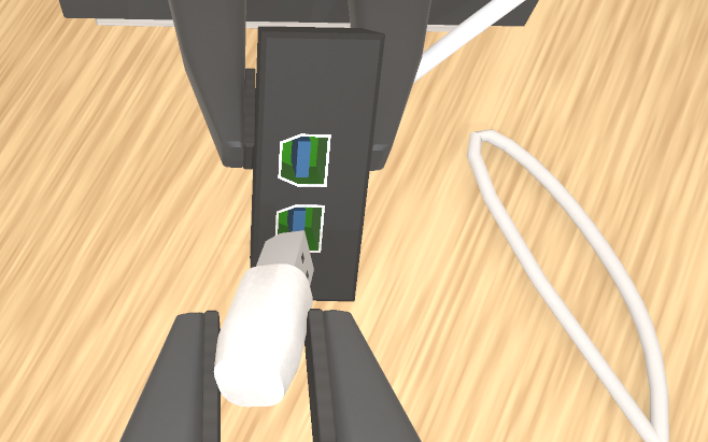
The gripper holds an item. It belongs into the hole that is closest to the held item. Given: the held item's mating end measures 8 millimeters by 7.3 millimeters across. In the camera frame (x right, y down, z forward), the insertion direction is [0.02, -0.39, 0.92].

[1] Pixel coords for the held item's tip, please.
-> (289, 251)
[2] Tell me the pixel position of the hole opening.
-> (299, 228)
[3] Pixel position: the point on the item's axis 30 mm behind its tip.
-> (253, 366)
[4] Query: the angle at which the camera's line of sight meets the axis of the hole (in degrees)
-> 22 degrees
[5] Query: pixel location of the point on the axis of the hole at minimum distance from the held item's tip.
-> (301, 236)
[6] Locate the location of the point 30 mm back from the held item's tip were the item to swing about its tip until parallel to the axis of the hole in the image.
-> (306, 342)
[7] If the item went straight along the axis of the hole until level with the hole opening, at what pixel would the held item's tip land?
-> (287, 243)
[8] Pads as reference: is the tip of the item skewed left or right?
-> Right
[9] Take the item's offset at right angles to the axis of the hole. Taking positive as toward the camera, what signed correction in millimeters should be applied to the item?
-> +2.4 mm
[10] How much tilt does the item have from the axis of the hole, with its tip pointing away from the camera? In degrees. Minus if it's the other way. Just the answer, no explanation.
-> -5
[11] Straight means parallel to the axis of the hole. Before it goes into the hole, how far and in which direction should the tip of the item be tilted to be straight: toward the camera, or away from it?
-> 5° away from the camera
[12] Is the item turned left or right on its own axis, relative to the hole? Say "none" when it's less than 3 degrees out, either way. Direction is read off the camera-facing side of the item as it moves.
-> Left
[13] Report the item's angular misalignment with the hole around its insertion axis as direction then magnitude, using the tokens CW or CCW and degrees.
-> CCW 16
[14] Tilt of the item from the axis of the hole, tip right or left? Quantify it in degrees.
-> Right, 15 degrees
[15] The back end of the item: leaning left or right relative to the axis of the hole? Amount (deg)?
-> Left, 15 degrees
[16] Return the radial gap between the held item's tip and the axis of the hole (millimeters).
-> 3.5 mm
